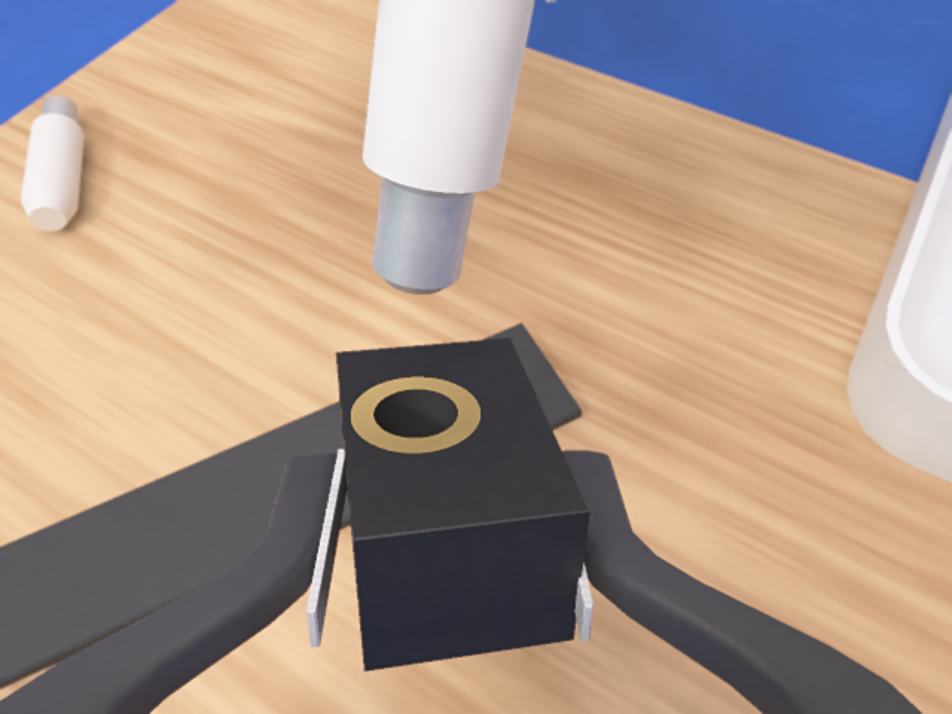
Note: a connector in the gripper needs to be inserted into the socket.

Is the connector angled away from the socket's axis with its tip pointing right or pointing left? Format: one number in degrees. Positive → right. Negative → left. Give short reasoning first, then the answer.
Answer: Tip at [414, 279]
20 mm back along its center line: [440, 111]
If it were straight, that would be at [410, 108]
The difference has a component of 29.0 px right
At about 9.5 px/mm, that's 29.0 / 9.5 = 3.1 mm
Its rear end leans asin(3.1 / 20) = 9° that way, so its tip points left
=> -9
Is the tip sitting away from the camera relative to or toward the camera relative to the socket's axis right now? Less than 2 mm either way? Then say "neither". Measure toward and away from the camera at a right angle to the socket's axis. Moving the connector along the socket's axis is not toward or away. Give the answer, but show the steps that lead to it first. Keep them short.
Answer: Tip at [414, 279], socket at [416, 412]
Gap along the axis ≈ 16.8 mm
Pushed straight in, it lands at [417, 397]
Its miss has a component of 15.3 px away from the camera
Scale that way ≈ 4.51 px/mm
Offset = 15.3 / 4.51 = 3.4 mm
=> away
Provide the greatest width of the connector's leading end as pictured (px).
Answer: 61
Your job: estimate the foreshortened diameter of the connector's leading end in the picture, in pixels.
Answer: 27
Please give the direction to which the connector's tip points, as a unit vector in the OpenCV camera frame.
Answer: [-0.17, 0.84, 0.52]
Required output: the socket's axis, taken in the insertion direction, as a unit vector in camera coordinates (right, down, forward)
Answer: [-0.02, 0.85, 0.52]
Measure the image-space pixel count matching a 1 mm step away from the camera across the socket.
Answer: 4.6
